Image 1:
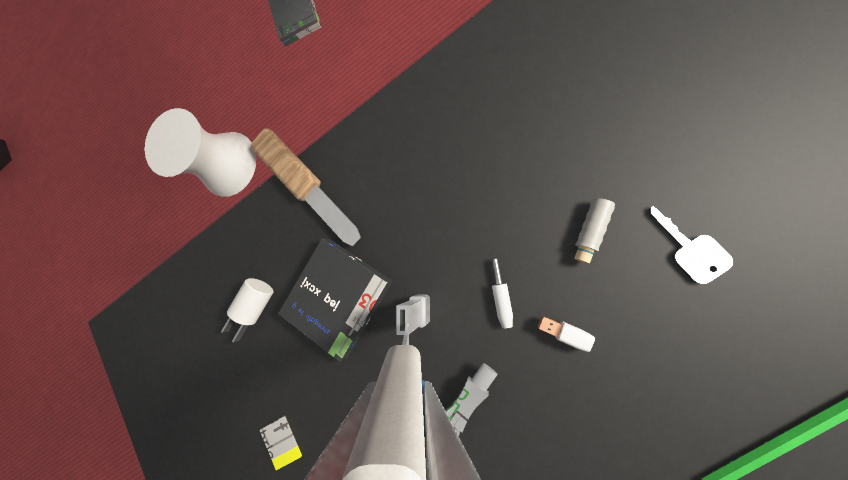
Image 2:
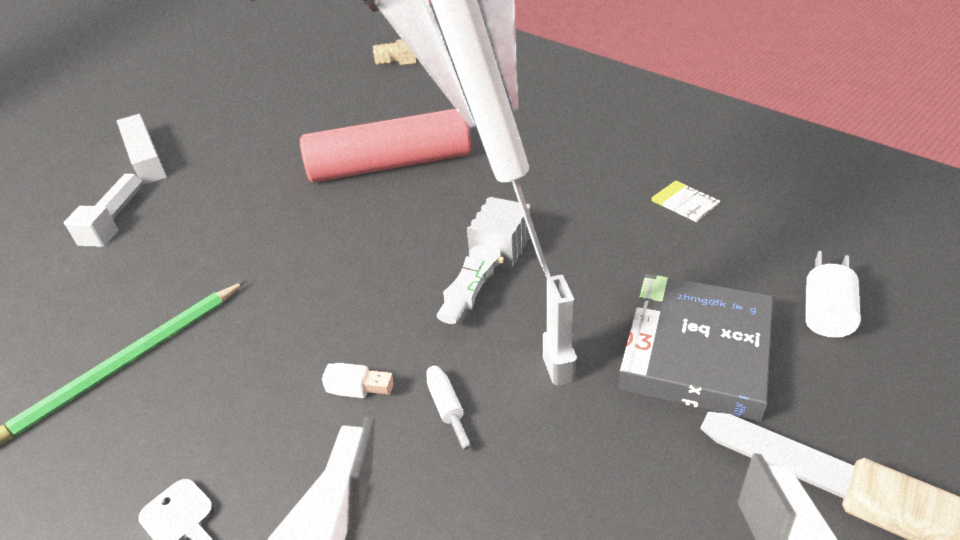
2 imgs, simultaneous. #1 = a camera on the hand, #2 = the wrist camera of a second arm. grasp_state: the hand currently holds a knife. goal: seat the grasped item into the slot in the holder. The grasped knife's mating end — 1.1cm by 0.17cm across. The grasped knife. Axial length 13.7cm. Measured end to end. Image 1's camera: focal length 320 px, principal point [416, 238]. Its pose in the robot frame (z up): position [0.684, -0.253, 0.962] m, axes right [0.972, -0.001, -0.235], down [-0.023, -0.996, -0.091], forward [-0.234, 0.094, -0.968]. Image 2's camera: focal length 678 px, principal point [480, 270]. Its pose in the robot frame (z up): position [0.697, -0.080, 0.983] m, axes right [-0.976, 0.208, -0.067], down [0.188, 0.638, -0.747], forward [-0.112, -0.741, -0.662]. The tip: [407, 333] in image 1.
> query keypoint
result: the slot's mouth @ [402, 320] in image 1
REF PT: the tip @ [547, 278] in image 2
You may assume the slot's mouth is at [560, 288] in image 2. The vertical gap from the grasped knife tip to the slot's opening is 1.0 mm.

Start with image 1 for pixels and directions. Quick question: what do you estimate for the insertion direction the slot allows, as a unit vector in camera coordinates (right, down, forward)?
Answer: [0.24, 0.09, 0.97]

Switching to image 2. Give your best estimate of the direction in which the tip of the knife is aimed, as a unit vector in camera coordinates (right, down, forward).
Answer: [0.29, 0.68, 0.67]

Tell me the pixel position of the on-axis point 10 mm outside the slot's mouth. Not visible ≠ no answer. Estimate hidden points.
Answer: [560, 271]

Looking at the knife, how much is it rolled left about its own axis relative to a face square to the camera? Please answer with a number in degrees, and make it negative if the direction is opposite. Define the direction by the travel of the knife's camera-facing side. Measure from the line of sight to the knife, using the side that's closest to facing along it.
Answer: -3.4

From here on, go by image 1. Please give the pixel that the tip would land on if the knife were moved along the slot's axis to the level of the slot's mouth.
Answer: [408, 332]

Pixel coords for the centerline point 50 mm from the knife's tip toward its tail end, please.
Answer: [404, 357]

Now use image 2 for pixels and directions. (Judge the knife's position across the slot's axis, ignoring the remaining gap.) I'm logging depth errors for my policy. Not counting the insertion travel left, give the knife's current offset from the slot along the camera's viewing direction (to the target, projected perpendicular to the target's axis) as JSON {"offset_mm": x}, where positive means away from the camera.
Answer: {"offset_mm": 6}

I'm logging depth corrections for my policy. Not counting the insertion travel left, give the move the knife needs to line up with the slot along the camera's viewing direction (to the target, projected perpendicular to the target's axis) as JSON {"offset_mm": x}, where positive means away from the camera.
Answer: {"offset_mm": -6}

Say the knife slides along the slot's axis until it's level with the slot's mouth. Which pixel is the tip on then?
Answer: [547, 279]

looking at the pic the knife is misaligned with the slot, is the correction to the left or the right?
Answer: to the right

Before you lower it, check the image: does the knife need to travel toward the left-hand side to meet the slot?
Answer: No

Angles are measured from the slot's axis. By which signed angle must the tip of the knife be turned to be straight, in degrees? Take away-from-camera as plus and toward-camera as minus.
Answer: -4.4°

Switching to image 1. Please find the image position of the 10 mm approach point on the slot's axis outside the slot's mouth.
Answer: [397, 323]

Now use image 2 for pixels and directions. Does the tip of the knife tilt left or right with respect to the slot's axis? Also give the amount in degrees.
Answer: Right, 12.9°

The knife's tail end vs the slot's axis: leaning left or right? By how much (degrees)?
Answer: Left, 12.9°

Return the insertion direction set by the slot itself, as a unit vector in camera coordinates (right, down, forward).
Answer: [0.07, 0.75, 0.66]

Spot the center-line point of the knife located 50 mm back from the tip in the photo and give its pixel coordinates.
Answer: [518, 190]

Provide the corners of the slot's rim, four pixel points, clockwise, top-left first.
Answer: [553, 280], [559, 278], [567, 297], [561, 298]
